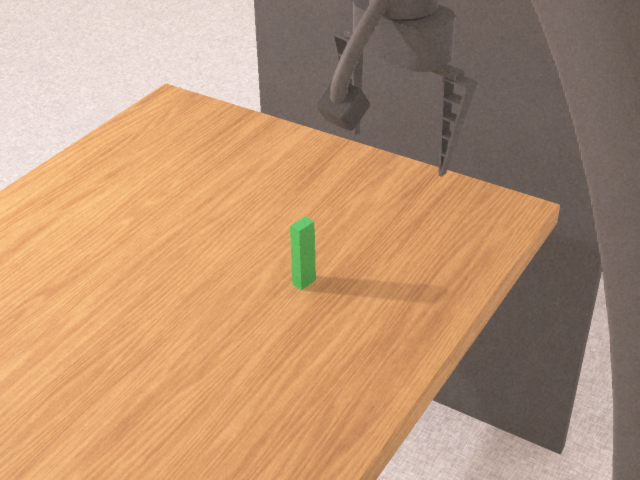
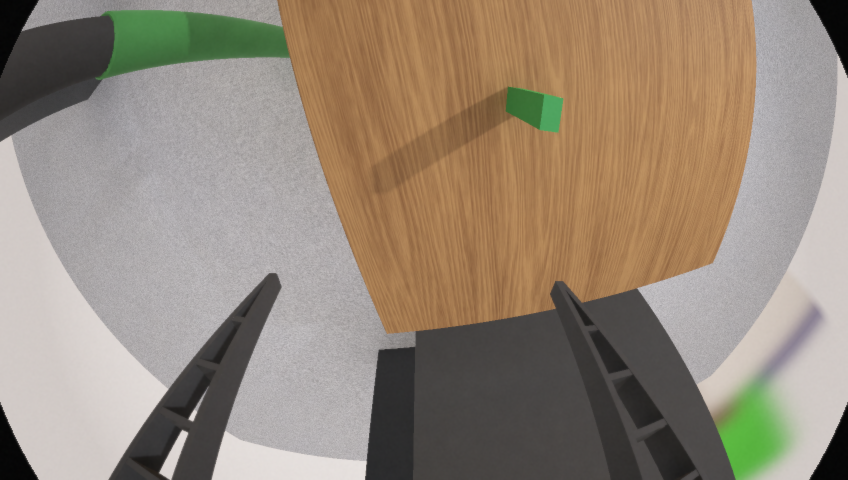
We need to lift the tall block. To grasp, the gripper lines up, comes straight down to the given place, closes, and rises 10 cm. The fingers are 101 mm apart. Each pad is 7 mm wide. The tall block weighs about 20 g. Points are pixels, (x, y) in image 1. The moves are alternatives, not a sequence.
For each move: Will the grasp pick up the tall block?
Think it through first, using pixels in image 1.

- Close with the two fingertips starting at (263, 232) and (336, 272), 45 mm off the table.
Way in: clear.
The fingers overlap it by 32 mm from their tips.
Width at the pads: 12 mm
Once gripped, the pads press on it head-on.
Weight: about 20 g
Center of mass: (303, 253), 7 mm horizontally from the middle of where it's gripped
The pads can hold that.
Answer: Yes.

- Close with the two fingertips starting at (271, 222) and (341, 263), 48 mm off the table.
Way in: clear.
The fingers overlap it by 29 mm from their tips.
Width at the pads: 13 mm
Once gripped, the pads press on it head-on.
Weight: about 20 g
Center of mass: (303, 253), 7 mm horizontally from the middle of where it's gripped
The pads can hold that.
Answer: Yes.

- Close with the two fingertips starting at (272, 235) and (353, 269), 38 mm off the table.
Way in: clear.
The fingers overlap it by 39 mm from their tips.
Width at the pads: 15 mm
Once gripped, the pads press on it head-on.
Weight: about 20 g
Center of mass: (303, 253), 9 mm horizontally from the middle of where it's gripped
The pads can hold that.
Answer: Yes.
